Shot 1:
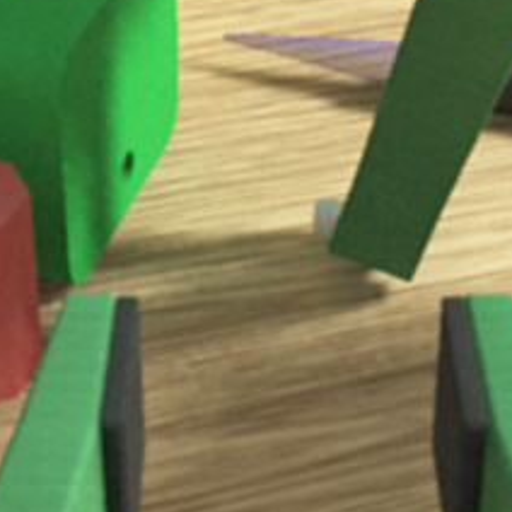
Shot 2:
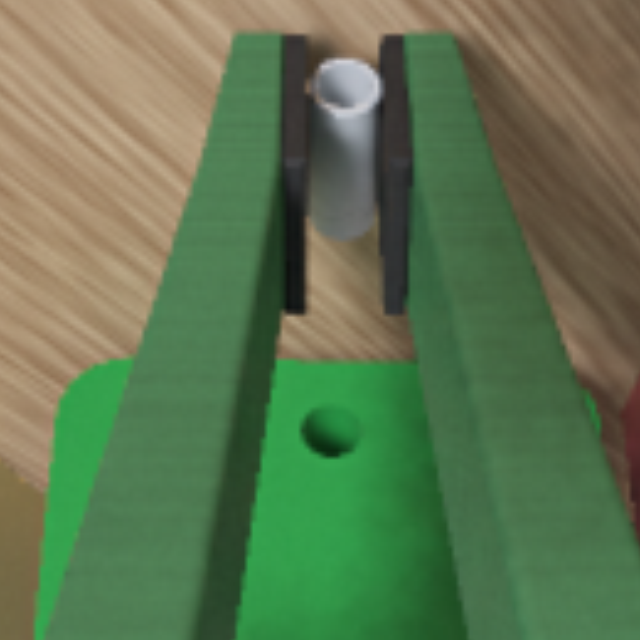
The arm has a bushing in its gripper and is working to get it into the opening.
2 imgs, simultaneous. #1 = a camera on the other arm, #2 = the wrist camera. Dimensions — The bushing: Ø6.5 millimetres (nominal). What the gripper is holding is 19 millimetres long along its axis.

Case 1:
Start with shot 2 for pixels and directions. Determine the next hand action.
Tilt the bushing's rear end 2 degrees away from the camera, pivoting on its tip. Shift the bushing 3.0 mm toward the camera. Then guide it straight in.
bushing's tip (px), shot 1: (316, 214)
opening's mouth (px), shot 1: (127, 168)
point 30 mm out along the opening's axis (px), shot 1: (277, 194)
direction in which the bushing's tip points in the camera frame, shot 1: [-0.97, -0.14, 0.21]
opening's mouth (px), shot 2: (331, 431)
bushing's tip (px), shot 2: (342, 212)
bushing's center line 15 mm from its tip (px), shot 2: (344, 116)
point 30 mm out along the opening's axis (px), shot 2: (340, 282)
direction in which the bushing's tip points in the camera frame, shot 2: [0.00, 0.65, 0.76]
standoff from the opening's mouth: 37.6 mm
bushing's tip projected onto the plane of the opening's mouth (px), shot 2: (330, 408)
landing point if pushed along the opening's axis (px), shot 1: (128, 181)

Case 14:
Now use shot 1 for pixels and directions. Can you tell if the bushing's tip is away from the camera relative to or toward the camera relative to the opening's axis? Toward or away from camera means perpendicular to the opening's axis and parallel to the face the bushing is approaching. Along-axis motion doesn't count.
away
